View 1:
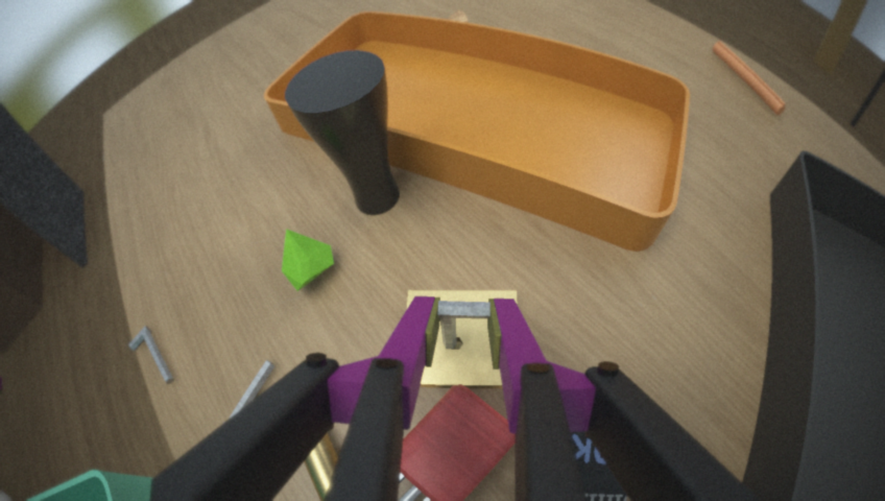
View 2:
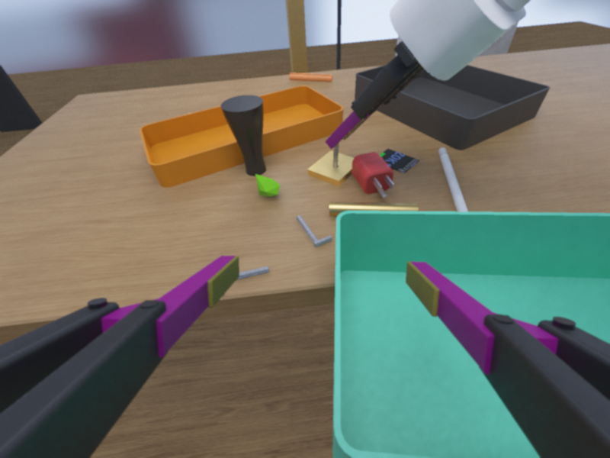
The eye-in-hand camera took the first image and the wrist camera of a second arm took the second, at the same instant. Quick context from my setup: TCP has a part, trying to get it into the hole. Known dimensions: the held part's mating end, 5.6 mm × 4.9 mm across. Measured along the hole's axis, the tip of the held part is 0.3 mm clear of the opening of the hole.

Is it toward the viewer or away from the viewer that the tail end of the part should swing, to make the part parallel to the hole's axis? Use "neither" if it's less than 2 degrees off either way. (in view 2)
toward

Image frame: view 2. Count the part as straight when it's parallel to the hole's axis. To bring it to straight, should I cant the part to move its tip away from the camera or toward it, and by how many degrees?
Tip away from the camera, 3°

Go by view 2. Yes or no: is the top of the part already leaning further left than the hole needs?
no

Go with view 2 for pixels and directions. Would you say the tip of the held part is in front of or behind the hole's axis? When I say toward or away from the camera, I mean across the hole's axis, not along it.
in front
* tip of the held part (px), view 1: [449, 343]
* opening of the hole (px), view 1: [455, 343]
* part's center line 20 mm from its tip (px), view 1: [448, 328]
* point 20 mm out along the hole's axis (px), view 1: [451, 328]
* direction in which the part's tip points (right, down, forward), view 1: [0.04, 0.50, 0.87]
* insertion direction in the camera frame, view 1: [0.10, 0.50, 0.86]
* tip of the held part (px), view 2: [335, 167]
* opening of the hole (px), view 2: [336, 166]
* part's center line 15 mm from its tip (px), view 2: [335, 155]
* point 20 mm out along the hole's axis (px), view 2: [336, 150]
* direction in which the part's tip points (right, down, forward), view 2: [0.02, 0.75, 0.66]
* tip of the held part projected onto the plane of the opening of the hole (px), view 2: [335, 167]
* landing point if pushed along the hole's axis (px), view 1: [449, 344]
